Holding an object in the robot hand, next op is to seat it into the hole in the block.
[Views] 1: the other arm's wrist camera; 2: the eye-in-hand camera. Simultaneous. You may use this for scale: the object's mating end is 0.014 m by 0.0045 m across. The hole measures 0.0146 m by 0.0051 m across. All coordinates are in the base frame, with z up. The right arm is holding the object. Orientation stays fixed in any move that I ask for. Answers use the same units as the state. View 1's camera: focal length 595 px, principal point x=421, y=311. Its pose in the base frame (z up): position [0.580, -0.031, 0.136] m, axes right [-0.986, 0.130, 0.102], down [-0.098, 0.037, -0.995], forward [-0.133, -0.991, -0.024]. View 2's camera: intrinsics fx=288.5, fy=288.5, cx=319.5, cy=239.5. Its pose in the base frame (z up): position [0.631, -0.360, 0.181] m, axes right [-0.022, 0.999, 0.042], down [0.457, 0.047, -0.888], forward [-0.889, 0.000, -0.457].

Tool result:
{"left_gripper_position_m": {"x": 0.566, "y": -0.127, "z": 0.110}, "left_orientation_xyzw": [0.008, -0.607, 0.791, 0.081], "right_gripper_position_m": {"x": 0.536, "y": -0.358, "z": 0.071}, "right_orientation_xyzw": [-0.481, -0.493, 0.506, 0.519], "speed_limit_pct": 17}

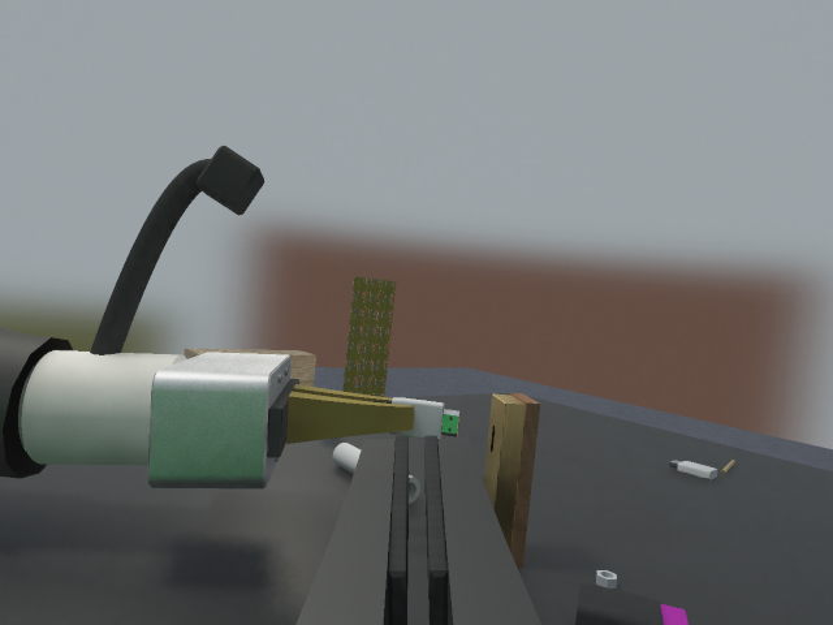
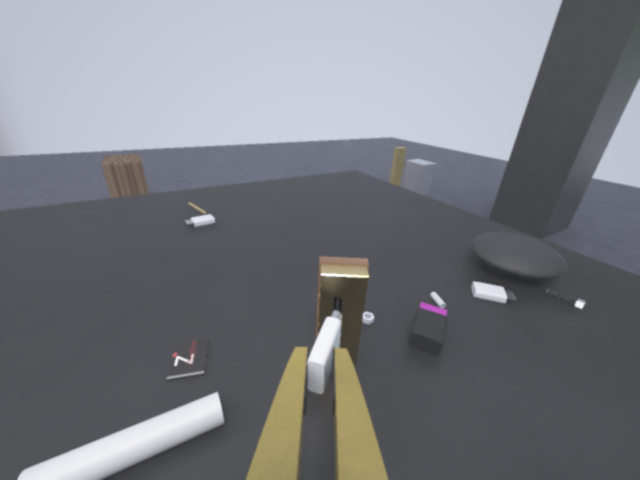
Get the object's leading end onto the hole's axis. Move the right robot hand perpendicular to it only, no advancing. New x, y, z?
{"x": 0.536, "y": -0.357, "z": 0.064}
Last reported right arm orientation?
[-0.481, -0.493, 0.506, 0.519]
